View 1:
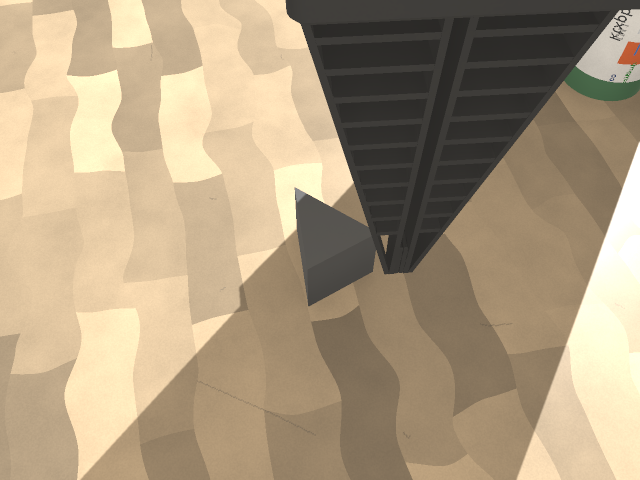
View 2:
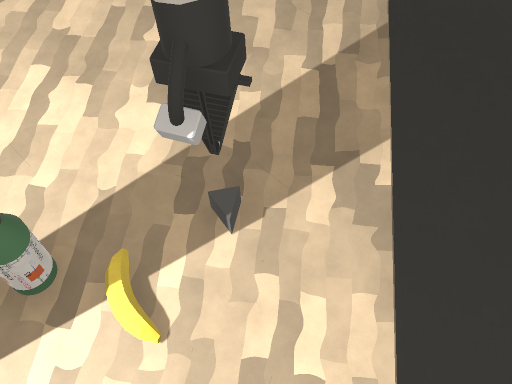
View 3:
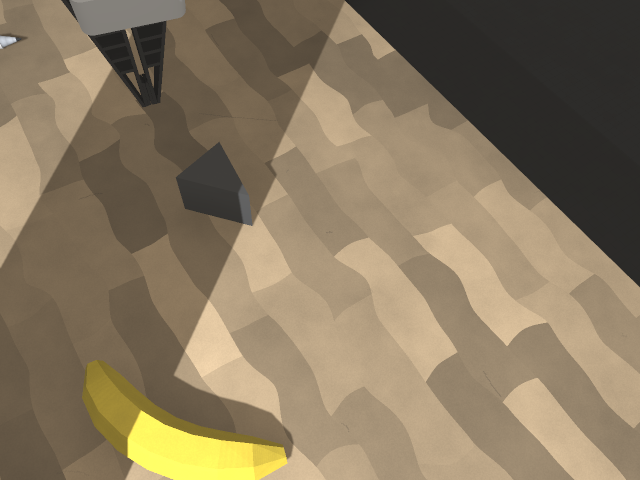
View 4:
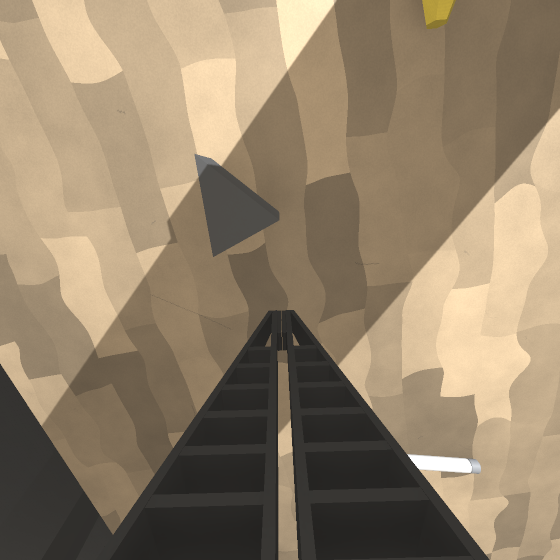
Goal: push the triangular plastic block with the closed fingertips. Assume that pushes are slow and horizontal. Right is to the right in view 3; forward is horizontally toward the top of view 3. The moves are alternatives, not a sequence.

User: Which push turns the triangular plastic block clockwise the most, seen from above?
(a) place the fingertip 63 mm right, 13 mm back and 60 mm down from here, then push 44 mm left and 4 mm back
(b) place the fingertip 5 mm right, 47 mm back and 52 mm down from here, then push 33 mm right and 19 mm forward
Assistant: (b)

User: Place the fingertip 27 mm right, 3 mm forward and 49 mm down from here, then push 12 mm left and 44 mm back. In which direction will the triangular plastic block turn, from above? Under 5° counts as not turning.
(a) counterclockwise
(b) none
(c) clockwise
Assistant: a

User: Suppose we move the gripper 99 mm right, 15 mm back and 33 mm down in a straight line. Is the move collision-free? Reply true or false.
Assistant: true

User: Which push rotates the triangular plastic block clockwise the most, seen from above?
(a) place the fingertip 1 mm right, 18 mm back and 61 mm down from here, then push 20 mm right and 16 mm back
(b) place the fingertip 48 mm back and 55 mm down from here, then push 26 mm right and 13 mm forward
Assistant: (b)

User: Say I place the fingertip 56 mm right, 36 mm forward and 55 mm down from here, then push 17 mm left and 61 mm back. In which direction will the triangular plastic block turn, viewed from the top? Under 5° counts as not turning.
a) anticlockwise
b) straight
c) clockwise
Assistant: a

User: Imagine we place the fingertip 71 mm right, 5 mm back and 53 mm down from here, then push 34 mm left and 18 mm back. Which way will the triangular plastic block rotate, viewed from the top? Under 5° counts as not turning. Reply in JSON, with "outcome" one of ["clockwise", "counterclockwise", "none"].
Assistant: {"outcome": "counterclockwise"}

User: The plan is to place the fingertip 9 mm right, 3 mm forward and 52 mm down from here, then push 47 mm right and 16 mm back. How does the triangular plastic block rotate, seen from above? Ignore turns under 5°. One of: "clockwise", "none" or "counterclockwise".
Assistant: clockwise

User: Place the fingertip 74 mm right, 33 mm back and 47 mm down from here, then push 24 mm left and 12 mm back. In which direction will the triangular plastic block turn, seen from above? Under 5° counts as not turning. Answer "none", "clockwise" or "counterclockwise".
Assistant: clockwise

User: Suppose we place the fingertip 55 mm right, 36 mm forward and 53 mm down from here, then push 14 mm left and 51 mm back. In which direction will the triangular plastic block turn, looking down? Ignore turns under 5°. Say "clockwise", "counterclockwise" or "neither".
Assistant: counterclockwise

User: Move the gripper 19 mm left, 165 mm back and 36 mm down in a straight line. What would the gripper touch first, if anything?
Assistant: Nothing
